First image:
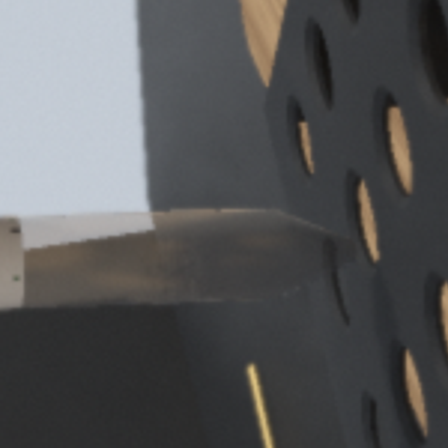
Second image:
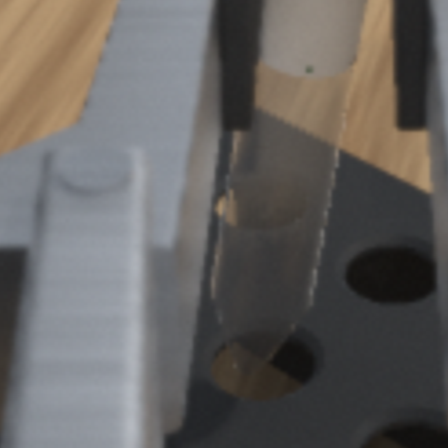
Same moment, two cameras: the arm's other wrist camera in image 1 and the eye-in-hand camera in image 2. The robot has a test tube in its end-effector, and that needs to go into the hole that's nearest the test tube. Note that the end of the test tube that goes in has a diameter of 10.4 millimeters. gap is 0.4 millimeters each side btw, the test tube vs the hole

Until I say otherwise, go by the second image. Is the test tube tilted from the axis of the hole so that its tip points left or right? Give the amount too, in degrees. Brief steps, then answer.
Tip at [248, 366]
30 mm back along its center line: [290, 125]
If it were straight, that would be at [242, 113]
The difference has a component of 46.8 px right
At about 10.15 px/mm, that's 46.8 / 10.15 = 4.6 mm
Its back end leans asin(4.6 / 30) = 9° that way, so its tip points left
Final answer: Left, 9 degrees

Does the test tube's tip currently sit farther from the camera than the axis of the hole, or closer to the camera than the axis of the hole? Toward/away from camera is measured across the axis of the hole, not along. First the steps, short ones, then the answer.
The second image: tip at [248, 366], hole at [263, 358]
The first image: tip at [352, 250], hole at [360, 223]
Let g be the gap along the axis, d the offset away from the second image's camera, and s the offset to the right in the second image
s ≈ -1.6 mm
In the second image it looks -0.8 mm out along the axis: 0.79 g + 0.62 d = -0.8
In the first image it looks 1.4 mm out along the axis: 0.97 g + 0.21 d - 0.09 s = 1.4
Solving: g = 2.2 mm, d = -4.1 mm
Final answer: Closer

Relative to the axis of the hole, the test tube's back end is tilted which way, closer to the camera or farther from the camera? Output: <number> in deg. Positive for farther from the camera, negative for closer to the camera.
-3
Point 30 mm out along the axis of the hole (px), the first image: [109, 261]
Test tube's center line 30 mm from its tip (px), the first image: [97, 259]
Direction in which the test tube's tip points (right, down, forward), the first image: [0.99, -0.02, 0.11]
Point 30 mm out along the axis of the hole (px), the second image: [258, 111]
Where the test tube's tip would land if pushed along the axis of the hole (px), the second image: [248, 383]
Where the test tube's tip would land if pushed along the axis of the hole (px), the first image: [371, 248]
